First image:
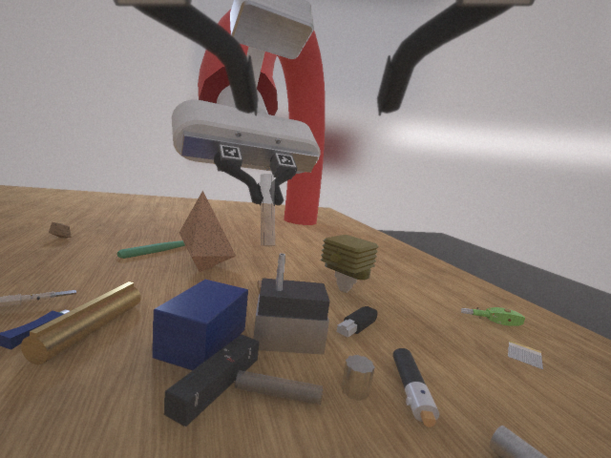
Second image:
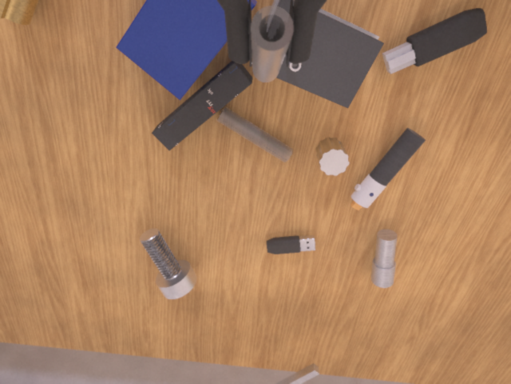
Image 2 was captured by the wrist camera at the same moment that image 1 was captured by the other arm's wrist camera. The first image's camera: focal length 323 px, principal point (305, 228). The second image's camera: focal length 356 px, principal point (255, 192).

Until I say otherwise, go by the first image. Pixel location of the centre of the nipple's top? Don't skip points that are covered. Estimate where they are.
(282, 254)

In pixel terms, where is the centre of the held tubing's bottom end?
(268, 246)

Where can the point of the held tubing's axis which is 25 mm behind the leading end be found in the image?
(267, 212)

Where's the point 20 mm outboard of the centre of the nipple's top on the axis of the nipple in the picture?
(285, 229)

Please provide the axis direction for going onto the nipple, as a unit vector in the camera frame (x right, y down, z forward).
[-0.12, 0.97, 0.22]

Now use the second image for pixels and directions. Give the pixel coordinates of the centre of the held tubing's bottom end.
(265, 68)

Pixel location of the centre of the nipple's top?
(295, 65)

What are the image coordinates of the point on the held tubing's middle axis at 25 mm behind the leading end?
(268, 54)

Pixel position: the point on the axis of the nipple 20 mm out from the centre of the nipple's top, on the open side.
(299, 76)

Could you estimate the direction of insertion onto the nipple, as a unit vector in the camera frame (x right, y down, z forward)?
[0.03, -0.51, 0.86]

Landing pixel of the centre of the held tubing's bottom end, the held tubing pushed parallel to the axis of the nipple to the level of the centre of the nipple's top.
(265, 65)

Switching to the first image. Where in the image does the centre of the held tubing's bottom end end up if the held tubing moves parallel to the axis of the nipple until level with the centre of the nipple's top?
(267, 254)

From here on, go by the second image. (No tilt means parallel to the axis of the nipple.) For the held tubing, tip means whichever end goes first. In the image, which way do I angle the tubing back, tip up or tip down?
Tip up

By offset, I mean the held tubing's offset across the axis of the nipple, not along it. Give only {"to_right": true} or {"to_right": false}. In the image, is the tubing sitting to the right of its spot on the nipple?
{"to_right": false}

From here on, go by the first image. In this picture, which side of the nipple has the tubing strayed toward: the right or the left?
It has strayed toward the left.
